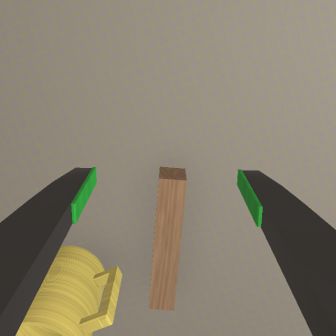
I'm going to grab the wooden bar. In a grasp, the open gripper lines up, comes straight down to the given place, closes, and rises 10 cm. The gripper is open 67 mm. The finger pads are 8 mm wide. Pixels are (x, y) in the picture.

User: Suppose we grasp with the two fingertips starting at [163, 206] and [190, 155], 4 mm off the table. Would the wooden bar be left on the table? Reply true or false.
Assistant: true
